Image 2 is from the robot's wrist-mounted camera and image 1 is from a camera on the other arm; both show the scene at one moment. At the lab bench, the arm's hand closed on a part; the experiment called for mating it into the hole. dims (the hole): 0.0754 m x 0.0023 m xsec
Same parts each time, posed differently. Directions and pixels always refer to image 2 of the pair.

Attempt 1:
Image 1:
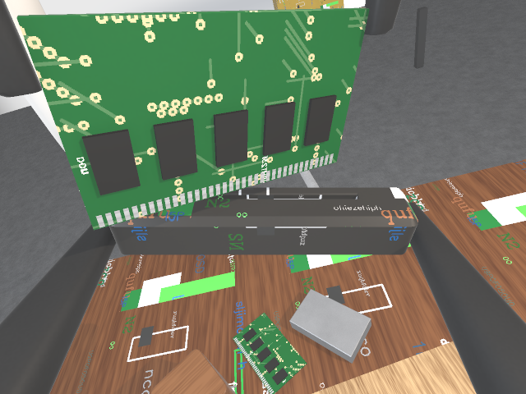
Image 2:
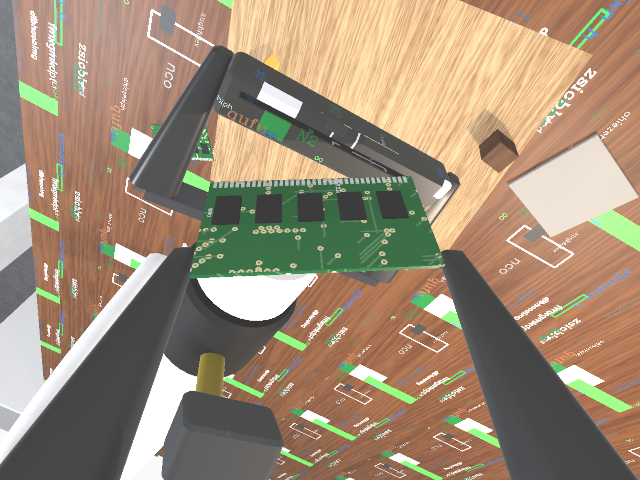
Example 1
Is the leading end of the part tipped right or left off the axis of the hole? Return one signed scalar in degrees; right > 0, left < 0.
-4

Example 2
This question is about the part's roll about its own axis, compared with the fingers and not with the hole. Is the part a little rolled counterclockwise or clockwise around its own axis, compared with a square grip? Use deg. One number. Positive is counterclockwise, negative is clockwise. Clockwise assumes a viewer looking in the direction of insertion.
0

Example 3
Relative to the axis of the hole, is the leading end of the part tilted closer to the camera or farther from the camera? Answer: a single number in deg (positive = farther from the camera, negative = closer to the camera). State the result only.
1

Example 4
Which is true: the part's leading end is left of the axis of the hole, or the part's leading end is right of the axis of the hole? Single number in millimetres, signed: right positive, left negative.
-8.2

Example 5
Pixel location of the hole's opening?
x=333, y=142

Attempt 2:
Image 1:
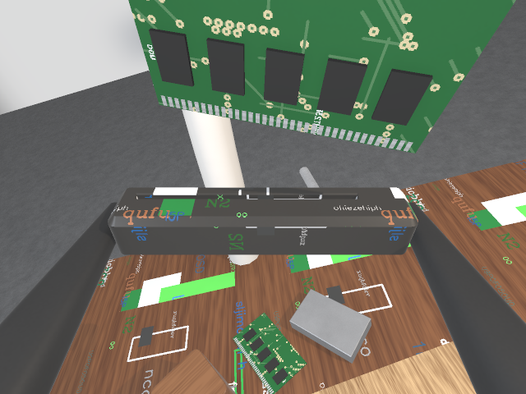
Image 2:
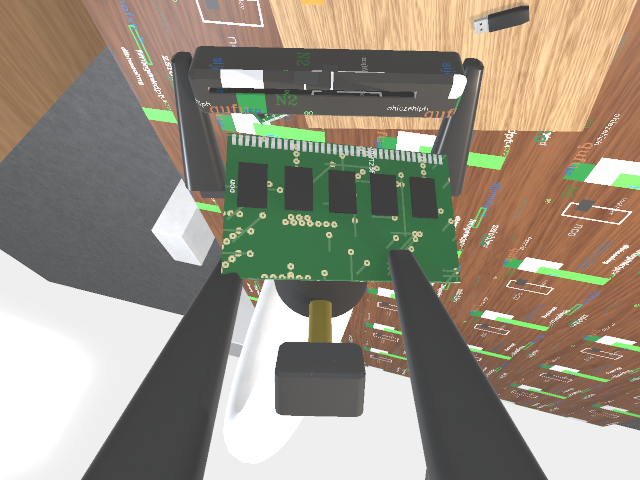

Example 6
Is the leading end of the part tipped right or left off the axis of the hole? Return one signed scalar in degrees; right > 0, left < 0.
-2

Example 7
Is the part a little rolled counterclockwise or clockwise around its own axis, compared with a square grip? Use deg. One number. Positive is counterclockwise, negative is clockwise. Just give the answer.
-13

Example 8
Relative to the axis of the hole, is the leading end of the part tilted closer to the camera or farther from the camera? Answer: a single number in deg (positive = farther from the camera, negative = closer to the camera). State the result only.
-17

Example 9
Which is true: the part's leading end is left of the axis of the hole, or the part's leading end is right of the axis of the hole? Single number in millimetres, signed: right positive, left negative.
11.3

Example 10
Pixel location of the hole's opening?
x=311, y=92

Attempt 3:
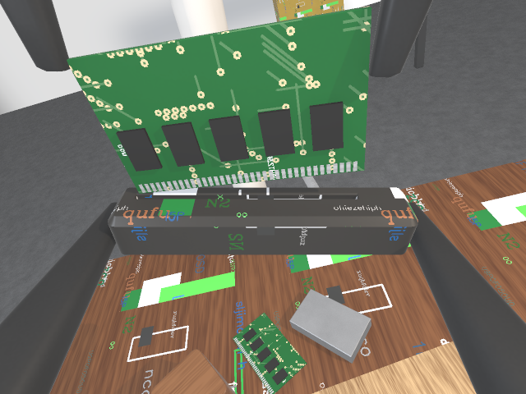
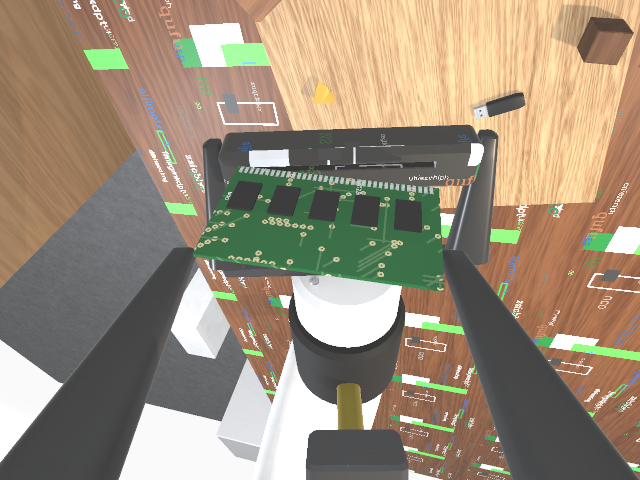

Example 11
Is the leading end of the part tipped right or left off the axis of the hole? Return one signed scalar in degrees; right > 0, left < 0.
10

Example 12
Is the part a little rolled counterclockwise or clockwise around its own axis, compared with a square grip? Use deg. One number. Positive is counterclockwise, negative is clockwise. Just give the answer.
0

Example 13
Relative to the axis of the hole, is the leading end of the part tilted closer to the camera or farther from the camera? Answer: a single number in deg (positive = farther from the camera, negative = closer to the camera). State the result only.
-1

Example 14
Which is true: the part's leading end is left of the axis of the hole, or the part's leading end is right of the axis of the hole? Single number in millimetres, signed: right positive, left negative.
0.1

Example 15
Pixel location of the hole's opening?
x=335, y=167

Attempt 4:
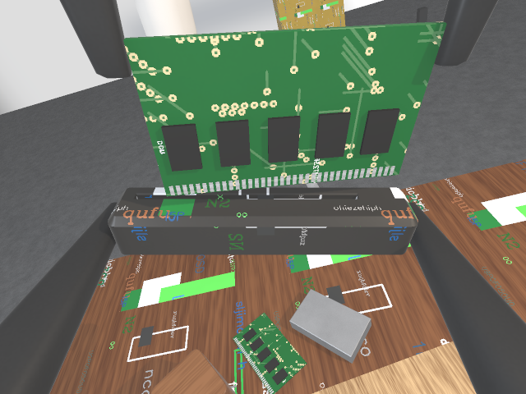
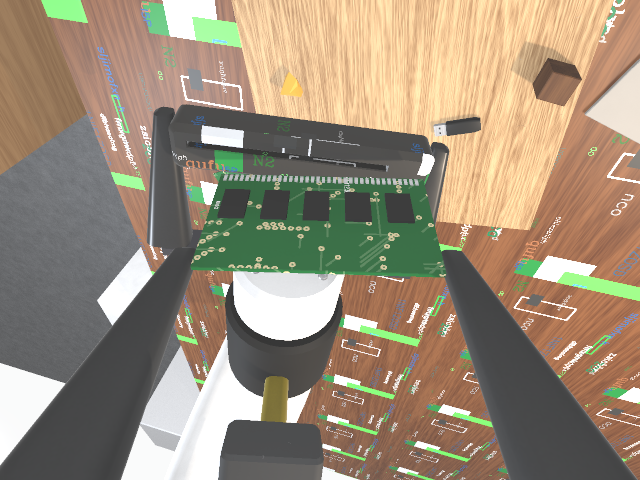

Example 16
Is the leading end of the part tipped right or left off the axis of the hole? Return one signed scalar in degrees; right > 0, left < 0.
1

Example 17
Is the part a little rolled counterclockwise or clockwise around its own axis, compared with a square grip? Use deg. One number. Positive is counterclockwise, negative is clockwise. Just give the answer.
0

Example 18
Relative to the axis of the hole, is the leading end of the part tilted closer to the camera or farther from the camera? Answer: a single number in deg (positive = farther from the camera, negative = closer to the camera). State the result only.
-1

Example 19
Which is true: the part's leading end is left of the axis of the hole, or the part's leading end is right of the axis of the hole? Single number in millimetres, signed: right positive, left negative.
12.7

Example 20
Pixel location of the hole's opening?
x=289, y=156
